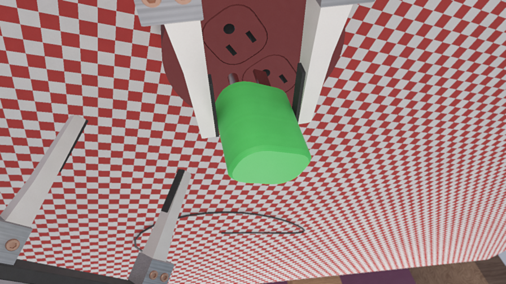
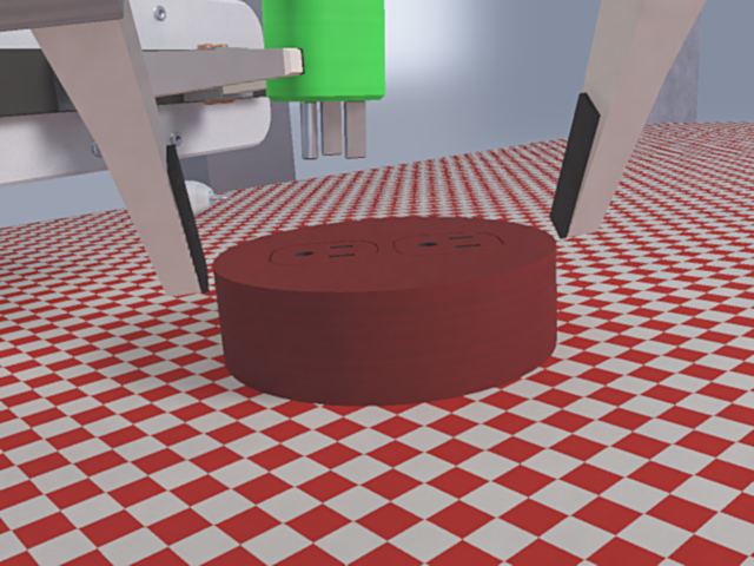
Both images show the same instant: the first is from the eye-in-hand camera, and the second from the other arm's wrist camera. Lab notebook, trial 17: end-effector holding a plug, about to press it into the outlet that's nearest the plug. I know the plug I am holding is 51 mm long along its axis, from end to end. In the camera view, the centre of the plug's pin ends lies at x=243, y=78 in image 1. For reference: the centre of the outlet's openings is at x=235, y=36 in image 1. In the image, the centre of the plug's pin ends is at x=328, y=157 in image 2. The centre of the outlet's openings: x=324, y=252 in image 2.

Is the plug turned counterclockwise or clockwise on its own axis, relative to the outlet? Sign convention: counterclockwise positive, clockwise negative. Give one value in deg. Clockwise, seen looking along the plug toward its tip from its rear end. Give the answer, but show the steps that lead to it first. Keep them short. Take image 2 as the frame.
Across its tip, its midline runs from x=303, y=159 to x=352, y=156
Matched to the outlet, that would run from x=299, y=158 to x=357, y=157
So it's rolled about 31° counterclockwise
Final answer: 31
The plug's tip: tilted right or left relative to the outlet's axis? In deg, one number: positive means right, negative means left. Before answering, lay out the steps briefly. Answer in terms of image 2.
Tip at x=328, y=157
30 mm back along its center line: x=325, y=46
If it were straight, that would be at x=319, y=47
The difference has a component of 5.9 px right
At about 3.66 px/mm, that's 5.9 / 3.66 = 1.6 mm
Its rear end leans asin(1.6 / 30) = 3° that way, so its tip points left
Final answer: -3
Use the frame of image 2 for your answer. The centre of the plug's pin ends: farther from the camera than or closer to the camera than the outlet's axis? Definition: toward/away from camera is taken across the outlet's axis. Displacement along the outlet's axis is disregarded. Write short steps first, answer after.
Image 2: tip at x=328, y=157, outlet at x=324, y=252
Image 1: tip at x=243, y=78, outlet at x=235, y=36
Let g be the gap along the axis, d the offset away from image 2's camera, and s the offset to the right in image 2
s ≈ 3.5 mm
In image 2 it looks 26.5 mm out along the axis: 0.98 g + 0.21 d = 26.5
In image 1 it looks -2.0 mm across the axis (right is positive): 0.93 d + 0.36 s = -2.0
Solving: g = 27.8 mm, d = -3.5 mm
Final answer: Closer
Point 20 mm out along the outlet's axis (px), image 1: x=242, y=60
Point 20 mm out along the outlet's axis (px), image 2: x=318, y=185
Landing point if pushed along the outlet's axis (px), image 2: x=336, y=253
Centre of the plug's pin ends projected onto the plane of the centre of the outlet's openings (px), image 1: x=234, y=45
